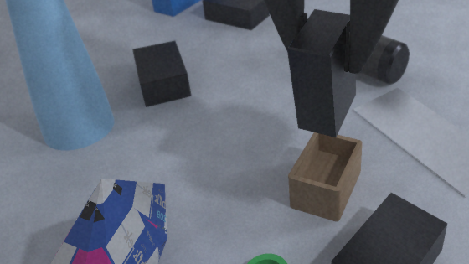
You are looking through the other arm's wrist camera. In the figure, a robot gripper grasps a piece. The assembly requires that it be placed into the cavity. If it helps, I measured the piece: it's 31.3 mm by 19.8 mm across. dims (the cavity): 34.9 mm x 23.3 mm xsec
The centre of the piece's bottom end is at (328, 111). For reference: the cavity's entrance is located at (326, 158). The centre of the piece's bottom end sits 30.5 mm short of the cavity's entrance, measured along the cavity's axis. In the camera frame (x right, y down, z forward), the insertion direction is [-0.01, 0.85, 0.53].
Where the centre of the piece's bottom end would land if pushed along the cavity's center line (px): (328, 156)
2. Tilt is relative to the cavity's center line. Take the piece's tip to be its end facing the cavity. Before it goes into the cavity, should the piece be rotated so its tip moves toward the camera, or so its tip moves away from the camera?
It should be rotated so its tip moves toward the camera.
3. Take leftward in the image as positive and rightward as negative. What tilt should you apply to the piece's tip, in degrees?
3.3°
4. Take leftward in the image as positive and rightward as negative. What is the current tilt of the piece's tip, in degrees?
-3.3°
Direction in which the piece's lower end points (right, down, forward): [0.05, 0.77, 0.64]
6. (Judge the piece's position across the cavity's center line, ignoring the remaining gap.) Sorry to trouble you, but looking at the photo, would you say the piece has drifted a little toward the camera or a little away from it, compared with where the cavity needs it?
away
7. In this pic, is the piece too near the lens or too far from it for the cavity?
Too far
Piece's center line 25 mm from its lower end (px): (325, 75)
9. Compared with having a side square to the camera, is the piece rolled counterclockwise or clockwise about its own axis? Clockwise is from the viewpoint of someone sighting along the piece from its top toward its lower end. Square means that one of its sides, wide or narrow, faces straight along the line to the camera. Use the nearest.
Clockwise
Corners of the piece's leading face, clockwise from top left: (322, 89), (354, 96), (335, 137), (300, 128)
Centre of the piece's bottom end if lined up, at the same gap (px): (326, 113)
